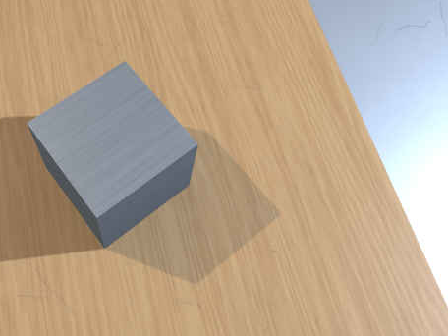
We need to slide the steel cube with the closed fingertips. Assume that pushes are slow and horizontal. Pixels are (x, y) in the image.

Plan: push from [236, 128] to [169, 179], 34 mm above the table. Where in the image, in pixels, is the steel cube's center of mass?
[114, 156]

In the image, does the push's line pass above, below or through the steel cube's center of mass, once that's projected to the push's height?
Below it

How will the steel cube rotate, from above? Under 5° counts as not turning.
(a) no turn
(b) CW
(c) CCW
b
